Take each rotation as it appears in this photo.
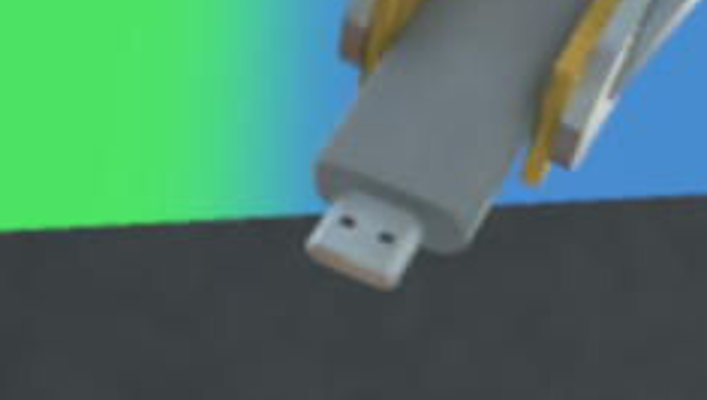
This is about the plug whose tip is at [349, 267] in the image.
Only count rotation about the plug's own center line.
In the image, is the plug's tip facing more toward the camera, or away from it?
toward
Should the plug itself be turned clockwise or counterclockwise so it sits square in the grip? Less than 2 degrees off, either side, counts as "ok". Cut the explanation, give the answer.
clockwise
